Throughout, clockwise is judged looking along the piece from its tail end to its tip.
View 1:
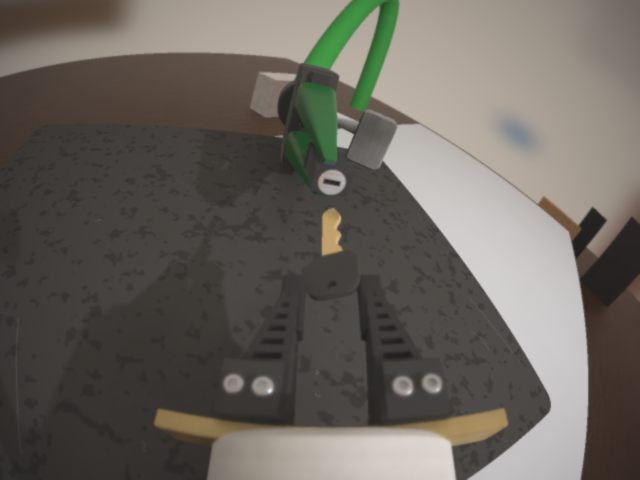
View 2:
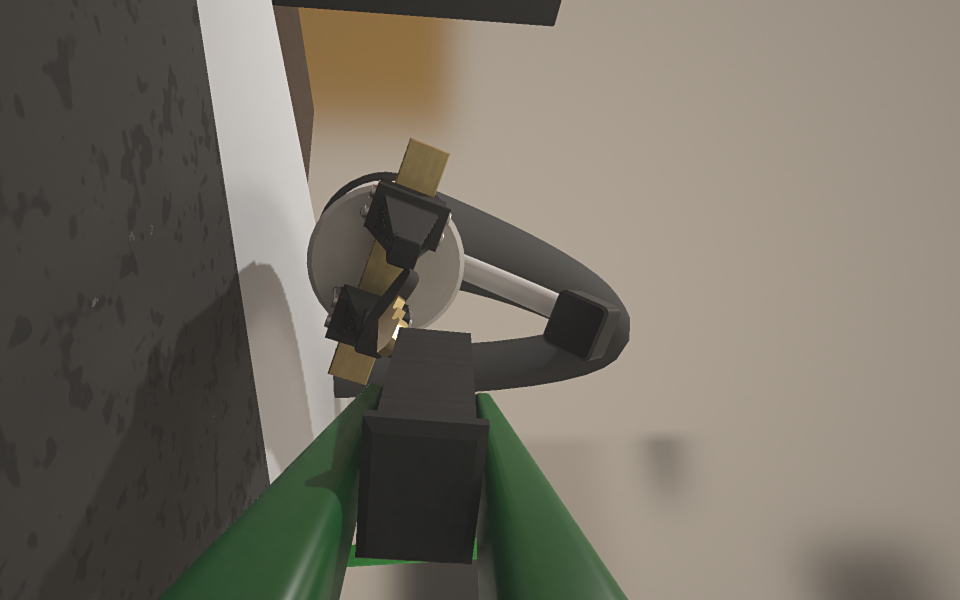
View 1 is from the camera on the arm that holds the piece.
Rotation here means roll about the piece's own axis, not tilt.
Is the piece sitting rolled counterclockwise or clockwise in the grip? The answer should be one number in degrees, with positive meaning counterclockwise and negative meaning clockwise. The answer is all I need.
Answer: 18
